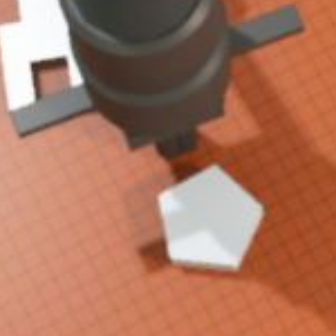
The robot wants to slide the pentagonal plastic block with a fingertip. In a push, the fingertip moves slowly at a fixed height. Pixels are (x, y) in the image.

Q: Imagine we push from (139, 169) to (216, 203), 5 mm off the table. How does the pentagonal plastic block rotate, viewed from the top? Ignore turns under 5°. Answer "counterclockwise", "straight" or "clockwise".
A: clockwise
